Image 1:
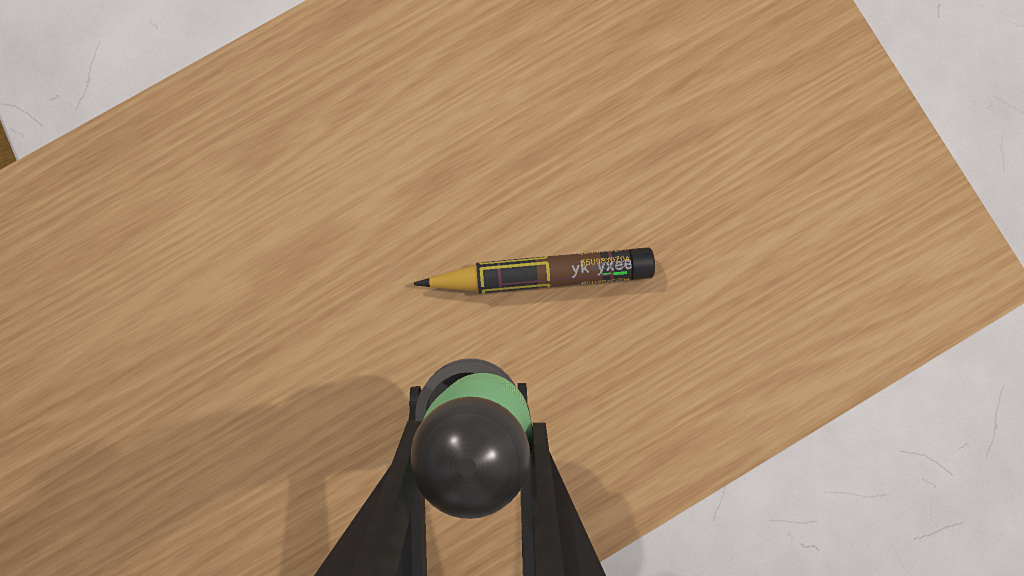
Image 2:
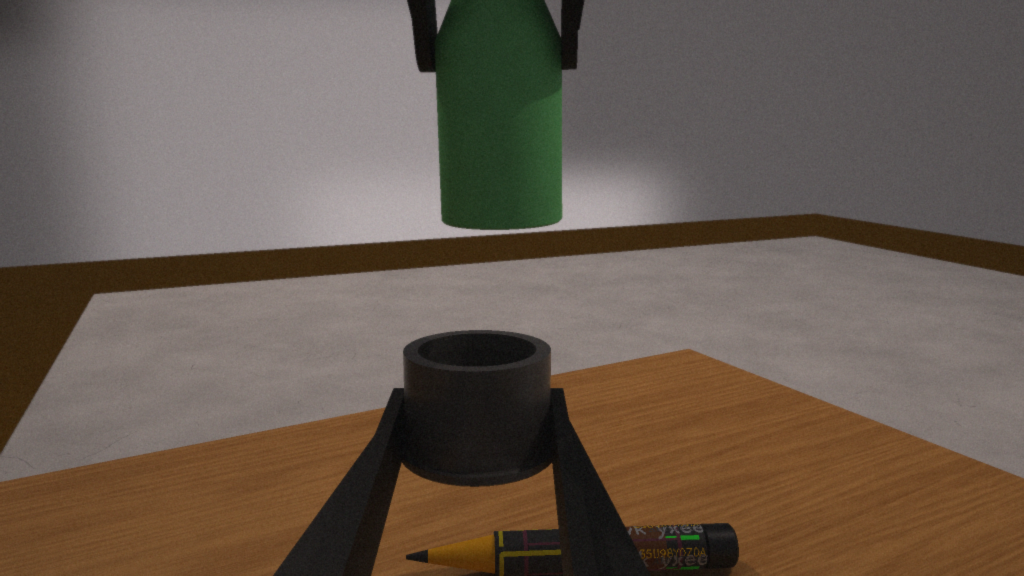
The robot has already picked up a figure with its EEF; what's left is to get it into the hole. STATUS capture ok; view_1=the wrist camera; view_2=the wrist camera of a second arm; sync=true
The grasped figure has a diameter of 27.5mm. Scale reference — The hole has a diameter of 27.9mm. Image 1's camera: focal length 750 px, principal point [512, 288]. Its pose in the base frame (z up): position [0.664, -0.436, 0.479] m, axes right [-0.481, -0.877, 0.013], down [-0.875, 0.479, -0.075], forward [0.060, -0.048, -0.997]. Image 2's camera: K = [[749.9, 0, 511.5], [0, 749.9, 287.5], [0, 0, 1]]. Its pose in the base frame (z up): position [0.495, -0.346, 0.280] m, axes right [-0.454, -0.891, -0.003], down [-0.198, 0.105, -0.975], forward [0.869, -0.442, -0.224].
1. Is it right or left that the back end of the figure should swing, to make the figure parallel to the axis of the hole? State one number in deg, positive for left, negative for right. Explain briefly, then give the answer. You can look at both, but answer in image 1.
Leading end at [482, 419]
50 mm back along its center line: [474, 445]
If it were straight, that would be at [477, 436]
The difference has a component of 3.4 px left
At about 4.4 px/mm, that's 3.4 / 4.4 = 0.8 mm
Its back end leans asin(0.8 / 50) = 1° that way, so its leading end points right
Answer: -1

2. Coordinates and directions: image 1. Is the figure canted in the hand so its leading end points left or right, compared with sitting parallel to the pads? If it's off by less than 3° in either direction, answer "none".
none

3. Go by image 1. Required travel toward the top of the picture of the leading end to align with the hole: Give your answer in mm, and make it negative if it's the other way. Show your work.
Leading end at [482, 419], hole at [467, 414]
Gap along the axis ≈ 30.2 mm
Pushed straight in, it lands at [484, 412]
Its miss has a component of 1.4 px toward the top of the picture
Scale that way ≈ 3.03 px/mm
Offset = 1.4 / 3.03 = 0.5 mm
Answer: -0.5

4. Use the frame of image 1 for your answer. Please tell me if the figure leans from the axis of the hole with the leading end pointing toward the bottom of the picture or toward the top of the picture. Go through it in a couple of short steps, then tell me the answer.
Leading end at [482, 419]
50 mm back along its center line: [474, 445]
If it were straight, that would be at [477, 436]
The difference has a component of 9.1 px toward the bottom of the picture
At about 4.46 px/mm, that's 9.1 / 4.46 = 2.0 mm
Its back end leans asin(2.0 / 50) = 2° that way, so its leading end points toward the top of the picture
Answer: Up
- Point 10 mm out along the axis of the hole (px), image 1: [465, 416]
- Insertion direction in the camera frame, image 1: [-0.02, 0.10, 0.99]
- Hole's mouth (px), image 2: [477, 348]
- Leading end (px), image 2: [501, 220]
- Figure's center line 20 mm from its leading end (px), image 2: [500, 130]
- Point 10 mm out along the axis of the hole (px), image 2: [476, 307]
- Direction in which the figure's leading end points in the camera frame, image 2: [0.02, 0.97, 0.24]
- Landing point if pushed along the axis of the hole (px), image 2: [502, 348]

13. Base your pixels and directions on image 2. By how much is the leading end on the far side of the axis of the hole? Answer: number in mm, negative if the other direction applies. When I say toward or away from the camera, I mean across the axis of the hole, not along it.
0.1

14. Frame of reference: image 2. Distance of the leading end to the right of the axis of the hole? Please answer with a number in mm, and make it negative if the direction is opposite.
5.9

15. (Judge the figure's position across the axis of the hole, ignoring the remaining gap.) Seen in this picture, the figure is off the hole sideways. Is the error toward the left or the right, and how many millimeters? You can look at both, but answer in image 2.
Toward the right, 5.9 mm
